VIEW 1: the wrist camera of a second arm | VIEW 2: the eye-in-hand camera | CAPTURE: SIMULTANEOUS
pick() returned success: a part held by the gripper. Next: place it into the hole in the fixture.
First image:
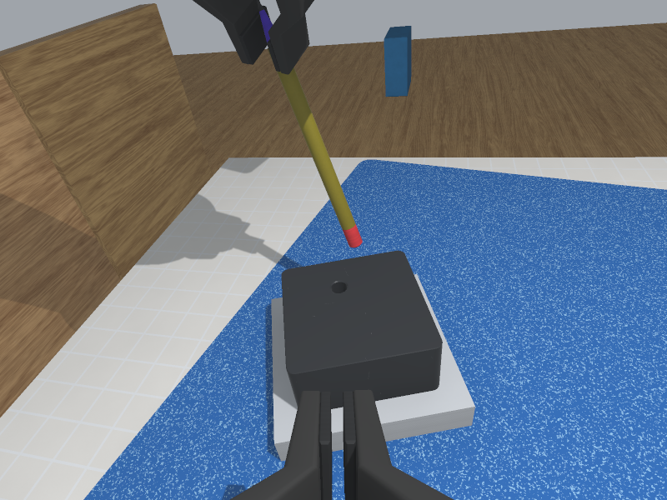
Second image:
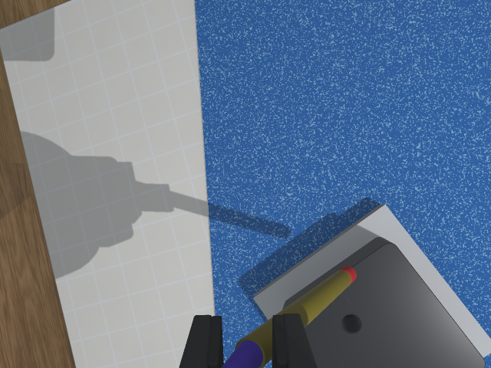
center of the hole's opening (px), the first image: [338, 286]
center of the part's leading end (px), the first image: [356, 244]
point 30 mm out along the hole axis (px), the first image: [333, 246]
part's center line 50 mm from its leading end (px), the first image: [327, 172]
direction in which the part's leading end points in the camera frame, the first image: [0.35, 0.80, 0.48]
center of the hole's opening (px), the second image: [351, 323]
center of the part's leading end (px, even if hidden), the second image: [348, 274]
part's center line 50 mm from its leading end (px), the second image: [322, 295]
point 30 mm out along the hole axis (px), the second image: [356, 343]
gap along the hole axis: 10.0 mm
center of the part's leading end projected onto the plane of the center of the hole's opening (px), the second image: [346, 270]
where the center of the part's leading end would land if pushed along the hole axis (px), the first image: [357, 257]

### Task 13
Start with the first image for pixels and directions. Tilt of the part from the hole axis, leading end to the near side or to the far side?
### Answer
near side

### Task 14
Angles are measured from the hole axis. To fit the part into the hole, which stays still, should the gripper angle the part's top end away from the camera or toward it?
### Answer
Angle the top end 8 degrees toward the camera.

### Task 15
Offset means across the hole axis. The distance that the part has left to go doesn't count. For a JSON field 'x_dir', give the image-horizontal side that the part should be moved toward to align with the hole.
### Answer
left

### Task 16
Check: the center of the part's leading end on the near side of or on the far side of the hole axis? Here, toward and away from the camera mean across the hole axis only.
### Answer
far side

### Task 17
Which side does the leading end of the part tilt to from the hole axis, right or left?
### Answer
right

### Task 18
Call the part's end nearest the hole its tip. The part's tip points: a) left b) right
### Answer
b
